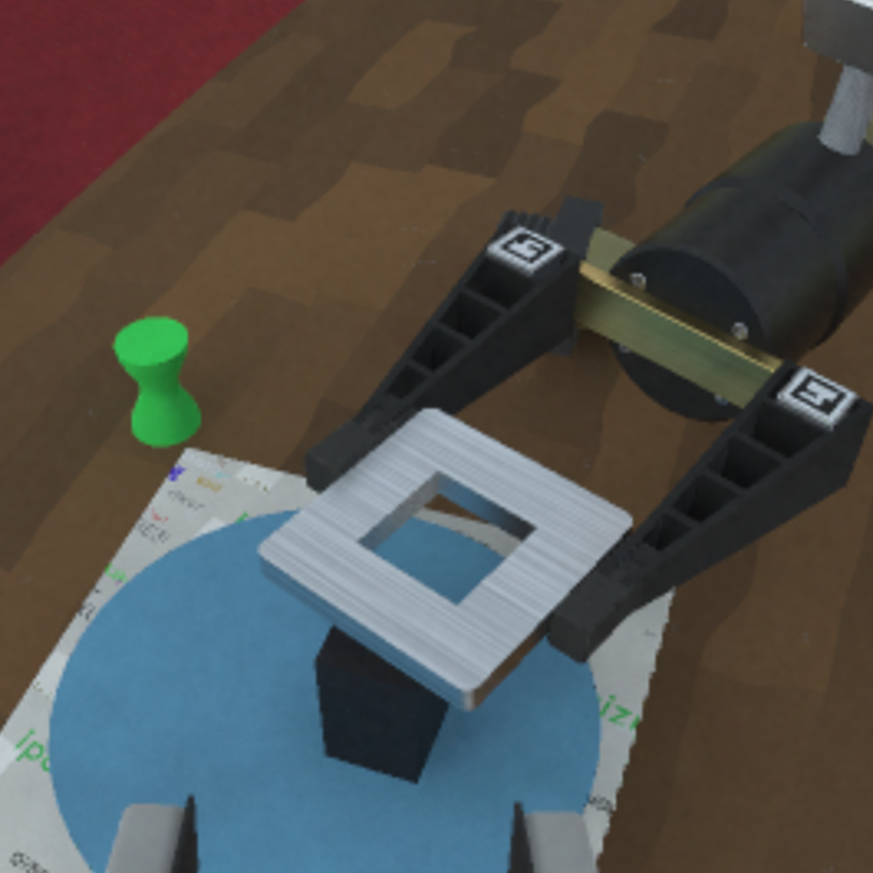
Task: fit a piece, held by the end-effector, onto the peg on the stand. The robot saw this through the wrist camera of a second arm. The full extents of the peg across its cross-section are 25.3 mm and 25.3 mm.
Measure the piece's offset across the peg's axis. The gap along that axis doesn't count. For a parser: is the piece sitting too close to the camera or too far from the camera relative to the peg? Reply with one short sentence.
It is too far from the camera.

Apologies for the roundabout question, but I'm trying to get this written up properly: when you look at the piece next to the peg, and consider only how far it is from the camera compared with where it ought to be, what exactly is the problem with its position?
It's too far from the camera

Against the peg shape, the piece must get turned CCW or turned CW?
CCW

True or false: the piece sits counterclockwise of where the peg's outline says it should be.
False.

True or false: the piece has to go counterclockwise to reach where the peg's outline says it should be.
True.

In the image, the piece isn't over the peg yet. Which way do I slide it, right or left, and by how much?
Left, 14.9 mm

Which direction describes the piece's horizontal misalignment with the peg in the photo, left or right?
Right
